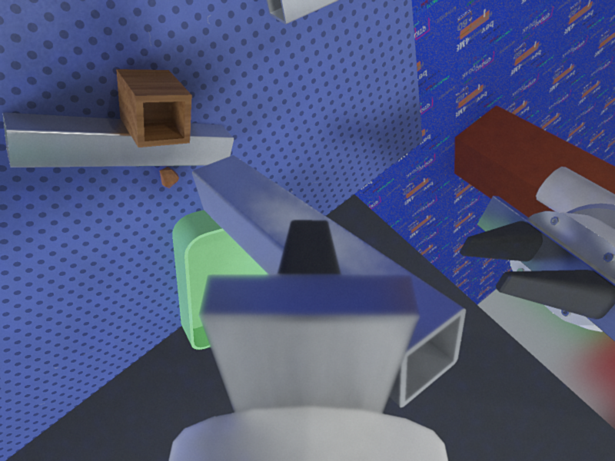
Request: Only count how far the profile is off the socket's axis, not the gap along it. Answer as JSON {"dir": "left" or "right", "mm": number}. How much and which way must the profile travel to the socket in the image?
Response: {"dir": "left", "mm": 3}
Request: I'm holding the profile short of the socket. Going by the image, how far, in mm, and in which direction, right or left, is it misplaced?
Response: 3 mm, right
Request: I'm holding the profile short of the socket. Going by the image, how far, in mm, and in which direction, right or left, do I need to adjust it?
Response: 3 mm, left
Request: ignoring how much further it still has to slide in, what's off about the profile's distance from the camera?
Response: it's too far
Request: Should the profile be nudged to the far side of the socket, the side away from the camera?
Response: No
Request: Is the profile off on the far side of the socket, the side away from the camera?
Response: Yes
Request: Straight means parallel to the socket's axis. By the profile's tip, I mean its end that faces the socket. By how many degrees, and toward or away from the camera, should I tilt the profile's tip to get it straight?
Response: 10 degrees, toward the camera.
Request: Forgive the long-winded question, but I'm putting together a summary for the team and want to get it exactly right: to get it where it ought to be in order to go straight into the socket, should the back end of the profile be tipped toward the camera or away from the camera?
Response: Away
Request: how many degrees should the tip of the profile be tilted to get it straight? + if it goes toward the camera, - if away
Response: +10°
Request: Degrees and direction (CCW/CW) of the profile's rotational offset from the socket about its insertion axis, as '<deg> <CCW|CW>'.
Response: 15 CCW
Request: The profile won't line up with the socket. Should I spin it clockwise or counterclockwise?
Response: Spin it 15° clockwise.
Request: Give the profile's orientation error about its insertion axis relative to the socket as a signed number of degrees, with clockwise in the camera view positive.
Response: -15°
